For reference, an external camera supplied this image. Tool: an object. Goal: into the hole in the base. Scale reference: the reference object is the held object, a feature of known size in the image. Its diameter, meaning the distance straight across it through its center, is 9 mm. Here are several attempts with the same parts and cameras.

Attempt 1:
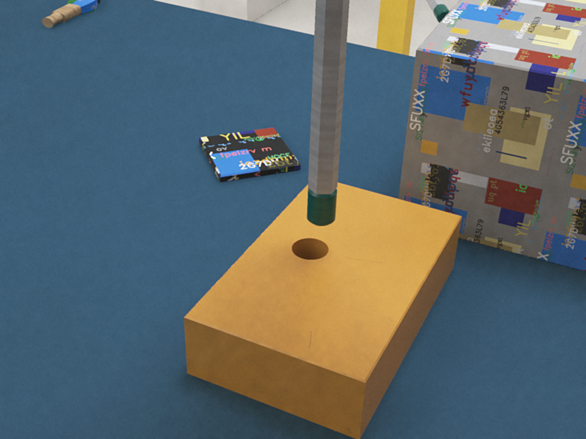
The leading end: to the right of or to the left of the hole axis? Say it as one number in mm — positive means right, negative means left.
2.9
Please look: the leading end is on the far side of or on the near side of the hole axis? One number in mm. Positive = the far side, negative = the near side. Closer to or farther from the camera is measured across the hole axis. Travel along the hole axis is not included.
0.5
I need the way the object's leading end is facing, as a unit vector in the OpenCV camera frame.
[-0.03, 0.83, 0.56]

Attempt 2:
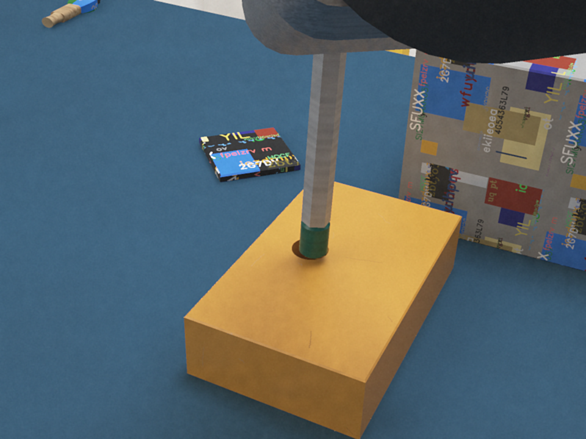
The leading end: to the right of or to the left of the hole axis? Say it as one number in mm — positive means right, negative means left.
1.0
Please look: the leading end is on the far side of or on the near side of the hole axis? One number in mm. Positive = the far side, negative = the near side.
-4.7
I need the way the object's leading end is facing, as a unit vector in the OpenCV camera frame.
[-0.06, 0.83, 0.55]

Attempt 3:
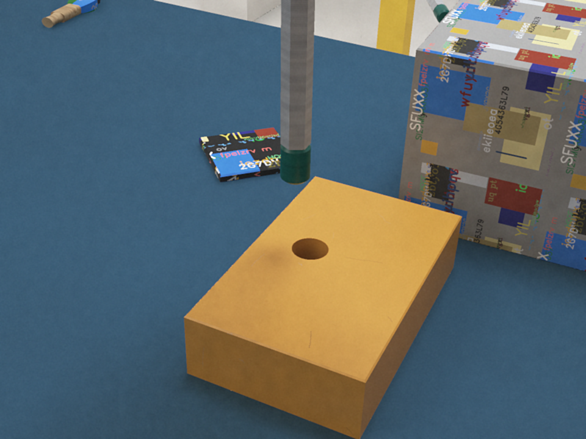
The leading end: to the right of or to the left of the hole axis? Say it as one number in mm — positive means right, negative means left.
-5.5
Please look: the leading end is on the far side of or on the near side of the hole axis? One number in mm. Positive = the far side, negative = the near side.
-0.9
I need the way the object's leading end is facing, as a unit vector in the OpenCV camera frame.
[-0.01, 0.83, 0.56]

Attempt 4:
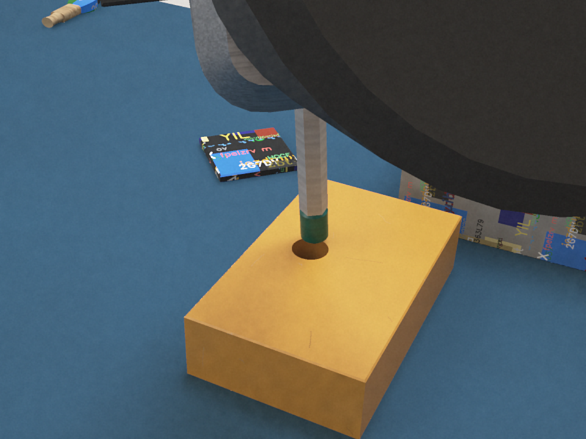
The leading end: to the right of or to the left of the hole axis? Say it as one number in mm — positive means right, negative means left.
1.2
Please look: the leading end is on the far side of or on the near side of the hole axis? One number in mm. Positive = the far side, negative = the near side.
3.9
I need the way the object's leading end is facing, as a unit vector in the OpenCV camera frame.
[0.04, 0.77, 0.64]

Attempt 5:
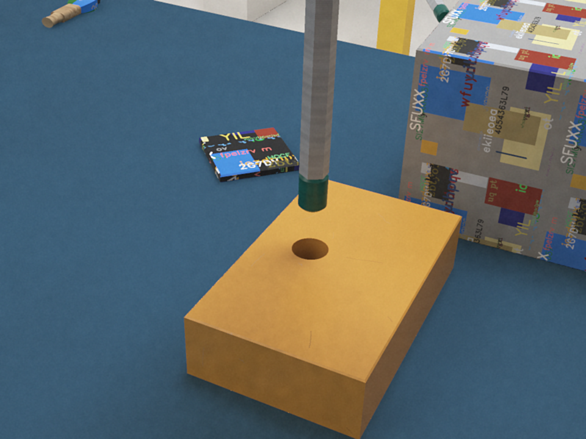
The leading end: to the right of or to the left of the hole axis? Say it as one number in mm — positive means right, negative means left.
0.0
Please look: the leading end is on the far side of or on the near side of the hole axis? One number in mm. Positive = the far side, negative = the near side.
0.0
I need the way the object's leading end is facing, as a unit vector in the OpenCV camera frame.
[-0.03, 0.83, 0.56]

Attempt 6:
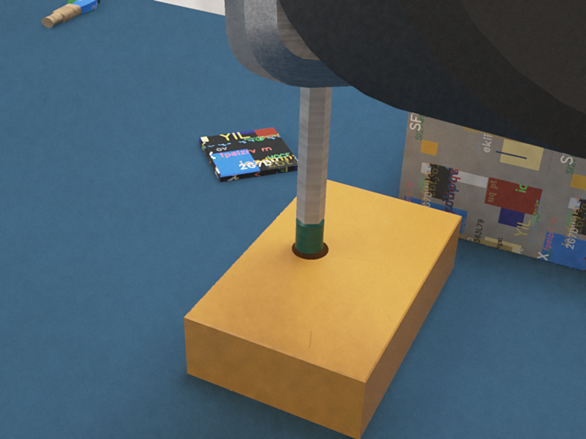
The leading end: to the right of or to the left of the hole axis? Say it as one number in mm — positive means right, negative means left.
-0.4
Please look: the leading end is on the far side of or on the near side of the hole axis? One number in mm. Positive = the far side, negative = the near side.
0.0
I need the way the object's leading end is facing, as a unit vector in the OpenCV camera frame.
[-0.03, 0.83, 0.55]

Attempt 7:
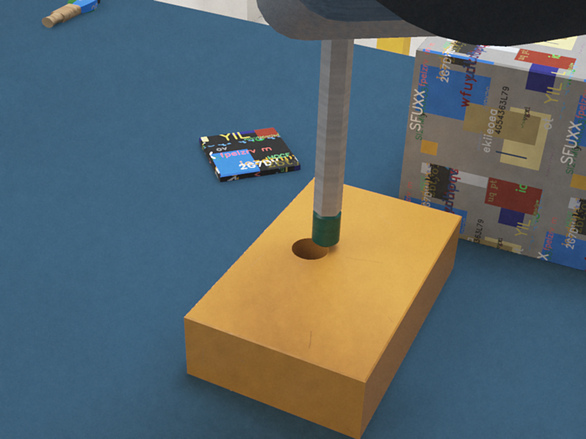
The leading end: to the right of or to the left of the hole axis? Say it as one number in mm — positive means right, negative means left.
4.7
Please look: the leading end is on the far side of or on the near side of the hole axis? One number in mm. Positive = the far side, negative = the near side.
1.9
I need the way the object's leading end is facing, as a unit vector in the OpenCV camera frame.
[-0.03, 0.83, 0.56]

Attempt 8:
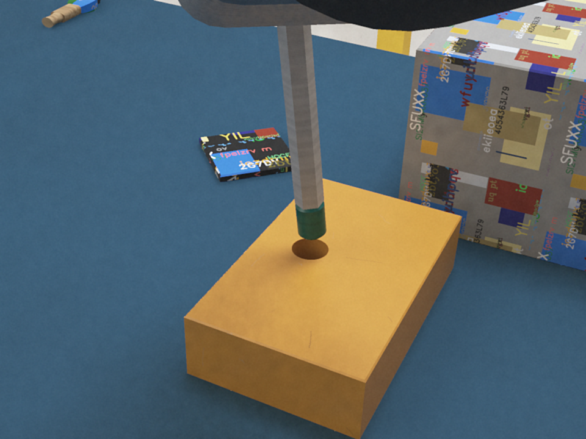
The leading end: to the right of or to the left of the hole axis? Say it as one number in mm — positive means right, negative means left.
0.5
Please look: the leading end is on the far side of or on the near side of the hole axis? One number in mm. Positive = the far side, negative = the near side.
-1.9
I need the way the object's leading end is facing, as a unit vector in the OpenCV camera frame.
[0.08, 0.81, 0.57]
